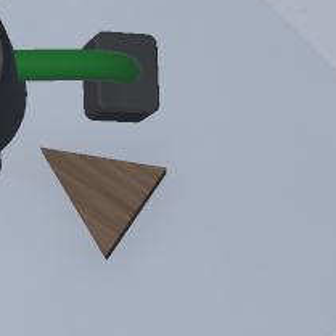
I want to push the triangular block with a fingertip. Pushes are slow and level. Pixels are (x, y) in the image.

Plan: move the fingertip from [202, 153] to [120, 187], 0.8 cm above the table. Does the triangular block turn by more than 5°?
No
